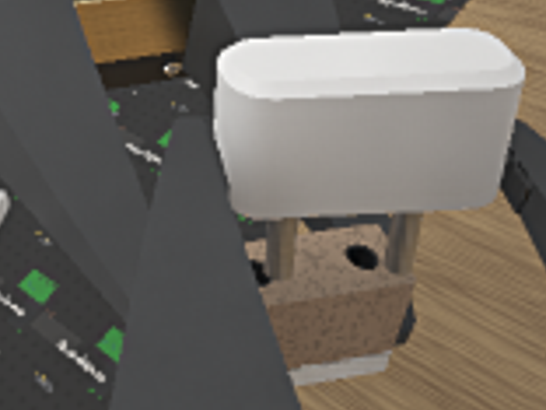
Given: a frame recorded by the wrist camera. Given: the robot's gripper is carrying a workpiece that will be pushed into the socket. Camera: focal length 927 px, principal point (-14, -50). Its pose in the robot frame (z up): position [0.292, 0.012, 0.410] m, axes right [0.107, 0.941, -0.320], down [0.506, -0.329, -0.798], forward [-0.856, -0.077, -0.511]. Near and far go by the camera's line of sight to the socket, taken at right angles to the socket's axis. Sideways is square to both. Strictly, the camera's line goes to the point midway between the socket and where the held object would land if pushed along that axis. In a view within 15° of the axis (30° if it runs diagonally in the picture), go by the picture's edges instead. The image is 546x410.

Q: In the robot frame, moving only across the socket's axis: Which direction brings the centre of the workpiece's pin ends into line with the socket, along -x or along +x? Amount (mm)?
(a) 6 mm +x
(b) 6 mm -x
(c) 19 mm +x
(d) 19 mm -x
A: b
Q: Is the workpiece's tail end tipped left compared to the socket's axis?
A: yes
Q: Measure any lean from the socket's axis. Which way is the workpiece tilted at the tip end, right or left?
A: Right
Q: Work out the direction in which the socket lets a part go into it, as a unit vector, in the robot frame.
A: [0.00, -0.32, -0.95]
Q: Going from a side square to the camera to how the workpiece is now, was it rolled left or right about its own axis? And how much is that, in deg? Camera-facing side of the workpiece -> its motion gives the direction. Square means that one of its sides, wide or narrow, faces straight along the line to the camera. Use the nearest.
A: 24° right
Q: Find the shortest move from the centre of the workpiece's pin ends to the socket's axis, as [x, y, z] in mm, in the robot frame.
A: [-6.0, -1.0, 0.3]
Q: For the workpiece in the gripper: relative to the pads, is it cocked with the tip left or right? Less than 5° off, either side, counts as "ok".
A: ok
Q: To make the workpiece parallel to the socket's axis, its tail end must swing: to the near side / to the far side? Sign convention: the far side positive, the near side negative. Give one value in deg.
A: -2
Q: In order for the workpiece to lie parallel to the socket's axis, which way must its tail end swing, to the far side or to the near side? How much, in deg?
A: 2° to the near side
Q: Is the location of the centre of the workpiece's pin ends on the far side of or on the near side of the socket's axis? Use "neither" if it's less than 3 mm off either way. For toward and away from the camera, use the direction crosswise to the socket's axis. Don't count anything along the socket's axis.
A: near side
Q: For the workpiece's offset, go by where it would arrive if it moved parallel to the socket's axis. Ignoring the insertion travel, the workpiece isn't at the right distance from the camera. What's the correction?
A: Move it farther from the camera.
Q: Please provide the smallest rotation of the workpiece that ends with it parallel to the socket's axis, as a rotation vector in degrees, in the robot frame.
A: [-3, 4, -1]
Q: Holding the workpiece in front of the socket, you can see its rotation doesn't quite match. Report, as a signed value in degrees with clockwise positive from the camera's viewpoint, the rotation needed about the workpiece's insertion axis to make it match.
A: -10 degrees
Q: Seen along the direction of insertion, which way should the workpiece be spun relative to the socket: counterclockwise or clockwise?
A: It should be spun counterclockwise.
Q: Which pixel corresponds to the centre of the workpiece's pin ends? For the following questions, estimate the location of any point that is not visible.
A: (337, 270)
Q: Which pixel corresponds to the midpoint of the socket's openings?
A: (310, 264)
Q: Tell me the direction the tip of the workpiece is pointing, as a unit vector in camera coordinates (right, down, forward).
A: [0.06, 0.89, 0.45]
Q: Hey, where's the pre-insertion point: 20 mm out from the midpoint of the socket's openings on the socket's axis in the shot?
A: (332, 177)
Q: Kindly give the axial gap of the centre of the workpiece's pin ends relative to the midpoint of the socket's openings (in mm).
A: 5
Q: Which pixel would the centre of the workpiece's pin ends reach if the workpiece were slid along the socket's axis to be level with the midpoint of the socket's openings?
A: (331, 293)
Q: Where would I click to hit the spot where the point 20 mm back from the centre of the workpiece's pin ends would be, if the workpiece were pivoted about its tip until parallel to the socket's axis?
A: (363, 178)
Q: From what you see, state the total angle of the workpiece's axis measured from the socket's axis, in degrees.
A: 5
